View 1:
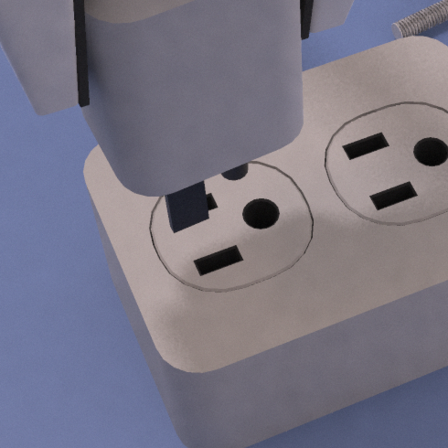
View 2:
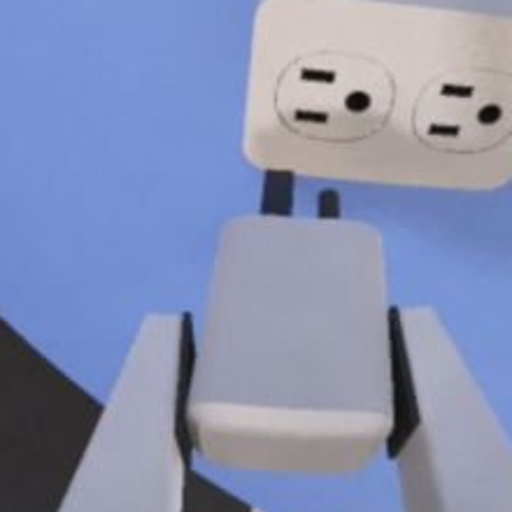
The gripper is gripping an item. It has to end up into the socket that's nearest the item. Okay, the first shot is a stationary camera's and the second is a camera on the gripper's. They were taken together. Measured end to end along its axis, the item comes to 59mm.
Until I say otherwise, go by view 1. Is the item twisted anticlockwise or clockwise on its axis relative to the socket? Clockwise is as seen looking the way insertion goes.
anticlockwise
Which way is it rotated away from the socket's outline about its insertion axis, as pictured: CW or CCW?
CCW
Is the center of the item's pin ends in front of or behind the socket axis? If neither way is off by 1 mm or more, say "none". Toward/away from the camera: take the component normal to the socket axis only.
in front
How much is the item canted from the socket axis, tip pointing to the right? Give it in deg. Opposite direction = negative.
0
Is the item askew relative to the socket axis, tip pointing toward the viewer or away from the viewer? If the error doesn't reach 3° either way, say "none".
none
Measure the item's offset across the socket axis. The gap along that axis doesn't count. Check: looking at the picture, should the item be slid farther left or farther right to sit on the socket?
Farther right
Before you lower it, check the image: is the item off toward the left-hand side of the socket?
Yes
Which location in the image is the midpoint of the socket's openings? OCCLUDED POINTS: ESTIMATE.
x=231, y=224
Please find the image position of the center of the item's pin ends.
x=202, y=183
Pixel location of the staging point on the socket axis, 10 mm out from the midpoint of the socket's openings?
x=227, y=193
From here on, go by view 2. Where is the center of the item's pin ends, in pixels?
x=301, y=193
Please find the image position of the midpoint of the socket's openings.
x=334, y=99
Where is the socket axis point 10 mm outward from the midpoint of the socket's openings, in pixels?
x=335, y=124
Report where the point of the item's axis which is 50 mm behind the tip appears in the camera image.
x=289, y=401
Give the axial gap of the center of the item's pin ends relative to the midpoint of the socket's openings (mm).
26.6 mm
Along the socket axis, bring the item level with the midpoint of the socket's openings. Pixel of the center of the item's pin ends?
x=306, y=119
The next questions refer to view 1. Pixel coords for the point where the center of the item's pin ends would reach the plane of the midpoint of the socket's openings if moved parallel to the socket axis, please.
x=214, y=267
